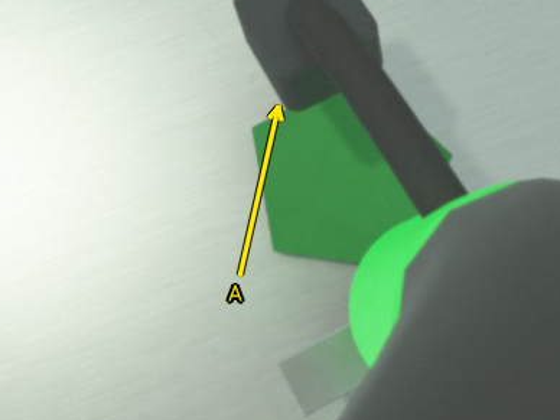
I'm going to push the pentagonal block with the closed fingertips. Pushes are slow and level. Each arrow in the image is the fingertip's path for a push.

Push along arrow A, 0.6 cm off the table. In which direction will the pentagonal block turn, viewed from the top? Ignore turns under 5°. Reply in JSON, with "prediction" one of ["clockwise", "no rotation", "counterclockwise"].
{"prediction": "clockwise"}
